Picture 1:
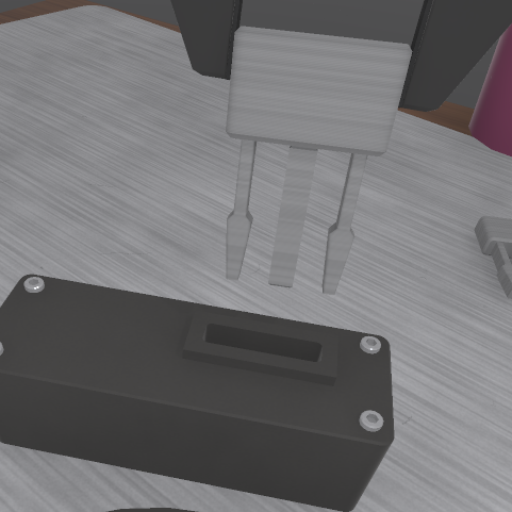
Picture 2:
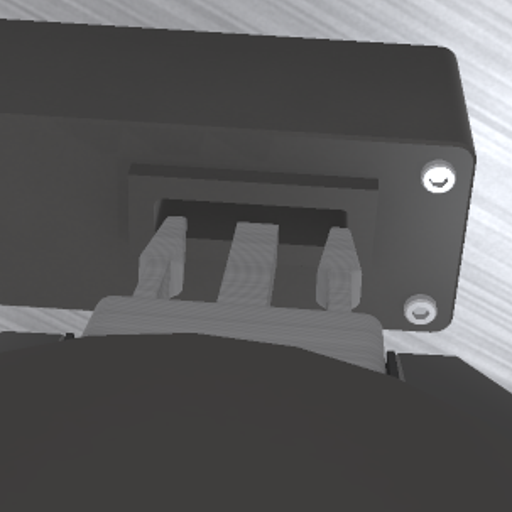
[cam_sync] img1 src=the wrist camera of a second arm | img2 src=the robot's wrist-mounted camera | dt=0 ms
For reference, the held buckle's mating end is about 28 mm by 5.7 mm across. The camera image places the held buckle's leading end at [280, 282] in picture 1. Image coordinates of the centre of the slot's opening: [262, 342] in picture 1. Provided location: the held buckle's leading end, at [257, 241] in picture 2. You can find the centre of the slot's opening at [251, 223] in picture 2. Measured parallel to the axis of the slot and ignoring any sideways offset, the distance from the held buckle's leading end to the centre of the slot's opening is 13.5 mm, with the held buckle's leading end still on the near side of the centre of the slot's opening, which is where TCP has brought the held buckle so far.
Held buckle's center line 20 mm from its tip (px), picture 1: [295, 194]
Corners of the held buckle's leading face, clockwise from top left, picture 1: [229, 270], [333, 286], [334, 295], [225, 279]
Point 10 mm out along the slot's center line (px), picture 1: [268, 311]
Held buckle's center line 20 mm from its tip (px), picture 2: [245, 301]
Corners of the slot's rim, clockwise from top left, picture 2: [154, 198], [350, 210], [347, 248], [154, 235]
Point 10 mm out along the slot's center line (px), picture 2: [246, 264]
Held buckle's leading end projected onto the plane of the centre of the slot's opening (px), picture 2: [262, 186]
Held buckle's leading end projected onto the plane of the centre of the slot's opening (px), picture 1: [271, 325]
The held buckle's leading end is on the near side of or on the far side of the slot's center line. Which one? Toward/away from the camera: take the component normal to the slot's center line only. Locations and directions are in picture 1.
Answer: Far side
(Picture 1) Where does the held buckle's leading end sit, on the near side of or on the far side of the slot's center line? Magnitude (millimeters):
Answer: 6.7 mm to the far side
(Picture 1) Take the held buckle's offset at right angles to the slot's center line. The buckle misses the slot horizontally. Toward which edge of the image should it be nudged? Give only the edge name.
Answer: left
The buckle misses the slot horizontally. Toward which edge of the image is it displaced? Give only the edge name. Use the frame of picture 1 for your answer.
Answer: right
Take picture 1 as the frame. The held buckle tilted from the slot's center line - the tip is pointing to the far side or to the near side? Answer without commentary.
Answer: Near side
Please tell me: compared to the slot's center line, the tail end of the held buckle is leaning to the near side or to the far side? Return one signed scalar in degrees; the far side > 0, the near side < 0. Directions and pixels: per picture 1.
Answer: 15.3
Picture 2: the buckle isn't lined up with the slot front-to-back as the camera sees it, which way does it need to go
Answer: back, away from the camera
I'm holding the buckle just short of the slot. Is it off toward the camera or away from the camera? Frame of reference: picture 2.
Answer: It's off toward the camera.
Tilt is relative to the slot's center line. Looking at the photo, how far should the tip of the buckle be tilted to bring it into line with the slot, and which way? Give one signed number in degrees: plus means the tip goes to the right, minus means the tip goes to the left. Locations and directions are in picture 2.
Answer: -2.1°
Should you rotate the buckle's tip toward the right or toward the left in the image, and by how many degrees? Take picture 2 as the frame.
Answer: Toward the left, 2.1°
